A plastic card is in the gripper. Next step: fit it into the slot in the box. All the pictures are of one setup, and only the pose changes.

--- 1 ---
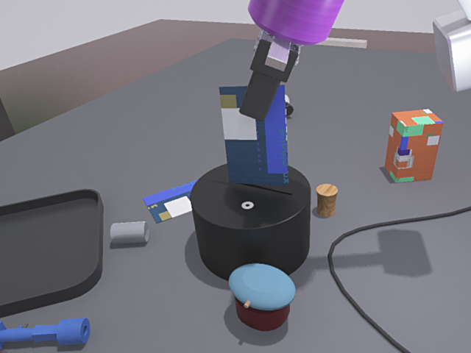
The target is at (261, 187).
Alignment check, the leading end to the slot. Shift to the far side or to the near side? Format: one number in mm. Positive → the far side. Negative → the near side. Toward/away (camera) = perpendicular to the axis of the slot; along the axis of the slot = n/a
0

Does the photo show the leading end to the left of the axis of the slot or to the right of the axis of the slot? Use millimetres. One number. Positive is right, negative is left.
-3

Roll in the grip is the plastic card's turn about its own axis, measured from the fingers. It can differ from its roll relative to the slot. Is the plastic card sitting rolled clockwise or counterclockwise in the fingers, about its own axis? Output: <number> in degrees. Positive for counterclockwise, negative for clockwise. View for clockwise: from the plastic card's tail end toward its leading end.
-6.9

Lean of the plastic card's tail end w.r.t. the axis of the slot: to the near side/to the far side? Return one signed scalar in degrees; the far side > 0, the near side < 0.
9.0

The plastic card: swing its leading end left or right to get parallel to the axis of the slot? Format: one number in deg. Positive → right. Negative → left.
-0.7

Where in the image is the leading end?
(258, 184)

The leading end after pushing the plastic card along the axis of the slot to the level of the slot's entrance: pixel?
(258, 187)

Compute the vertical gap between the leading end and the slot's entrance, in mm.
4 mm

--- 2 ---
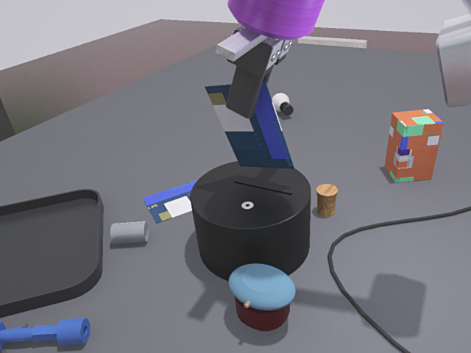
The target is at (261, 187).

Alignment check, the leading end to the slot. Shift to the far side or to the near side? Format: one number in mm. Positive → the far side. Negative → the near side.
-11

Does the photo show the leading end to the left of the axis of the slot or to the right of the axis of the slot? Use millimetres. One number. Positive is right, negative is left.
5

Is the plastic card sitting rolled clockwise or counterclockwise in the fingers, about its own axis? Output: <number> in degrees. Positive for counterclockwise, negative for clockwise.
-0.9

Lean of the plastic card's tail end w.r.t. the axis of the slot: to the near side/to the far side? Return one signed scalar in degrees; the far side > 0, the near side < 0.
-8.1

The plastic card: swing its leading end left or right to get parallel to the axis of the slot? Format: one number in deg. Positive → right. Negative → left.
-14.6

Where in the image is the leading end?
(266, 167)

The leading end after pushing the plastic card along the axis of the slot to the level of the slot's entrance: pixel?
(267, 180)

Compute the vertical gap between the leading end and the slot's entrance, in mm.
14 mm

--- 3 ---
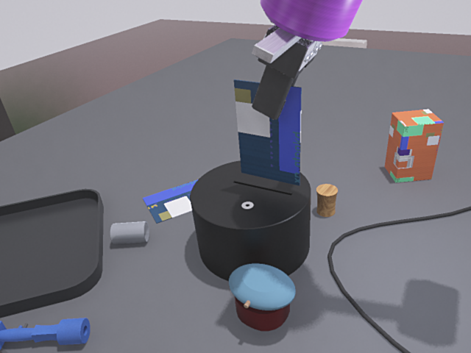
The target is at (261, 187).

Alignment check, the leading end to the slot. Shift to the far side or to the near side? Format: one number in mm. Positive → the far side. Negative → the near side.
4

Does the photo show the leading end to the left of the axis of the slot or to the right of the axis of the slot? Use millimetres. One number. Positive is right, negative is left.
7

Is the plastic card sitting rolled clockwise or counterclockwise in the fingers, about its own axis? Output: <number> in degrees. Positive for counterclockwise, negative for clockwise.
0.0

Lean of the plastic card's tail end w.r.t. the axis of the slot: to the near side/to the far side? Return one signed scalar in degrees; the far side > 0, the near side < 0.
-2.0

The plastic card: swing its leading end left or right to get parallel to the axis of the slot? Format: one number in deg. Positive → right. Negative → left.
0.4

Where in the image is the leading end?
(269, 178)

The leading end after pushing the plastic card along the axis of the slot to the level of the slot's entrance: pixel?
(270, 189)

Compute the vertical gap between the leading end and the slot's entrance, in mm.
11 mm

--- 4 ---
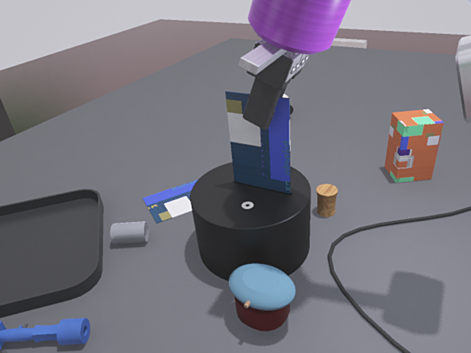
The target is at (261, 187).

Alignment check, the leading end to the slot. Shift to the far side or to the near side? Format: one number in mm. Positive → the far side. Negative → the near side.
0

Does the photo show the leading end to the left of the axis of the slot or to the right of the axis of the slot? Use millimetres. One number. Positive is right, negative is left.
0

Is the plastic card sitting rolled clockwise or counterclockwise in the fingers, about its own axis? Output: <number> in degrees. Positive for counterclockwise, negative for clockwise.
0.0

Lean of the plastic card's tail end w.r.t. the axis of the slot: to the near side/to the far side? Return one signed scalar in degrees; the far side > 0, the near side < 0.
0.0

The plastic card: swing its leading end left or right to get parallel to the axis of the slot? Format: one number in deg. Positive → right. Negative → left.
0.0

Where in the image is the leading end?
(261, 187)

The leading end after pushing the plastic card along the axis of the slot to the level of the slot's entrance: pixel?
(261, 187)

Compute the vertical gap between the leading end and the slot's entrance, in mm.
0 mm

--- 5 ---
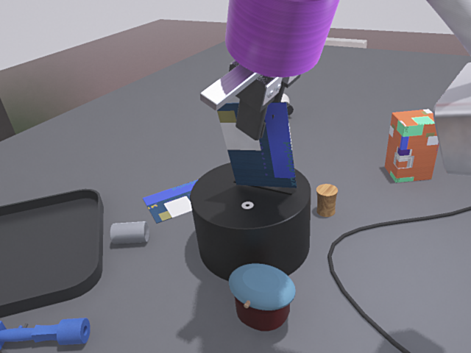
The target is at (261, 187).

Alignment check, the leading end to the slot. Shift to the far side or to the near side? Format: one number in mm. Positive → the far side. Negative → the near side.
2

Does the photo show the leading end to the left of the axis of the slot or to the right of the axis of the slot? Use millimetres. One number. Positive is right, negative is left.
4

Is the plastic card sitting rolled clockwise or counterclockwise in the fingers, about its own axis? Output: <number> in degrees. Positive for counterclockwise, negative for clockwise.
24.6

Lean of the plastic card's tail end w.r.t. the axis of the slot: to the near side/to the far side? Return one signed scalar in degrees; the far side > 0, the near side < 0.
-9.8

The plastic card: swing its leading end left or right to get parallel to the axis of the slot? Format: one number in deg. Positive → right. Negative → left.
-5.9

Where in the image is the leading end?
(265, 186)

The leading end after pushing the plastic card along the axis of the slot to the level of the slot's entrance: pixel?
(266, 188)

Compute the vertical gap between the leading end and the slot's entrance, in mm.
2 mm

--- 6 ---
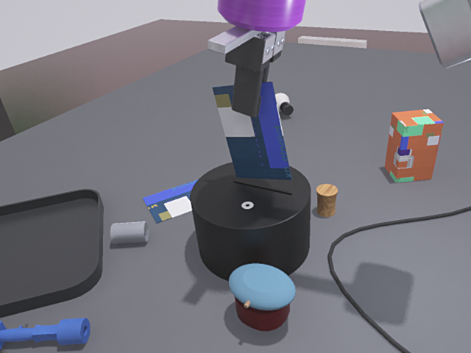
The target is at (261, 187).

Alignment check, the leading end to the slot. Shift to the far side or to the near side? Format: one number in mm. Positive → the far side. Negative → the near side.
-4

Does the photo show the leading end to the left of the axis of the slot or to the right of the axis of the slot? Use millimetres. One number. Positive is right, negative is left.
2

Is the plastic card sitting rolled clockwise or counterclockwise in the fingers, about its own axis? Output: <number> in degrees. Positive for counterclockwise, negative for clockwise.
0.2

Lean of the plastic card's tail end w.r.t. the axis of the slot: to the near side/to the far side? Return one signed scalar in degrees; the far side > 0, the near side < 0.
4.2

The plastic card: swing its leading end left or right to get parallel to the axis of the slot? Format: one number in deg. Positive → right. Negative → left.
-8.9

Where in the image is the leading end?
(263, 178)

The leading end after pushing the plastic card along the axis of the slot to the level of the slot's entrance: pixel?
(263, 185)

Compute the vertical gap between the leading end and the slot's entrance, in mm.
7 mm

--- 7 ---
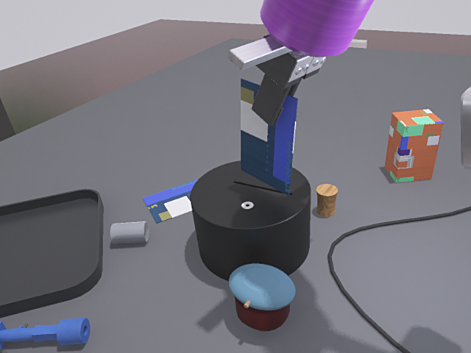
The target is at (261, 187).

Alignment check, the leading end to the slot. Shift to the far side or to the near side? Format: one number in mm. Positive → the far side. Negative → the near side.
6

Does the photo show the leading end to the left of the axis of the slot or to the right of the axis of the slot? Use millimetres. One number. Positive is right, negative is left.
2

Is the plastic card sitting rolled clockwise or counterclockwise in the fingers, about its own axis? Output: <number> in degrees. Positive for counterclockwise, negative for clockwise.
0.0

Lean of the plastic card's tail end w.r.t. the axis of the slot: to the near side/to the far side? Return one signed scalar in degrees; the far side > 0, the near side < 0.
-3.2

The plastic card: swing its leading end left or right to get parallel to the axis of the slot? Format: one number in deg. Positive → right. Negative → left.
4.3

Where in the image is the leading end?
(264, 182)

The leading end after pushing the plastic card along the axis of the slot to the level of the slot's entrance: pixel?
(264, 190)

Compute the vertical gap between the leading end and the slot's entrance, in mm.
9 mm

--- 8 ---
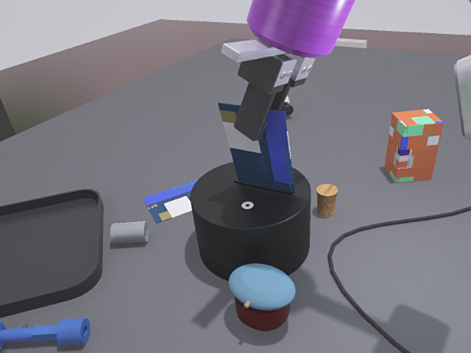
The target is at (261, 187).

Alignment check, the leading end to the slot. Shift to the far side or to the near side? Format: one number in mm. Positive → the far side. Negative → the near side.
2

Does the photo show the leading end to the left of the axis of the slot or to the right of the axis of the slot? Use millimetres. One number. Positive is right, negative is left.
4

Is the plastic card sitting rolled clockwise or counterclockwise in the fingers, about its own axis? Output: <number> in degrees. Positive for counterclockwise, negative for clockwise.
9.4

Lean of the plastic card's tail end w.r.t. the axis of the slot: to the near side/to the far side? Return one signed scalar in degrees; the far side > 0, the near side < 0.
-12.1

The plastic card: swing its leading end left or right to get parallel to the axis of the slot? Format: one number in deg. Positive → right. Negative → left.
-5.9

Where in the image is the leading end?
(266, 187)

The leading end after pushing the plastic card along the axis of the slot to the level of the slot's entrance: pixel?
(266, 188)

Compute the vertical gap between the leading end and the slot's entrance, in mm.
1 mm
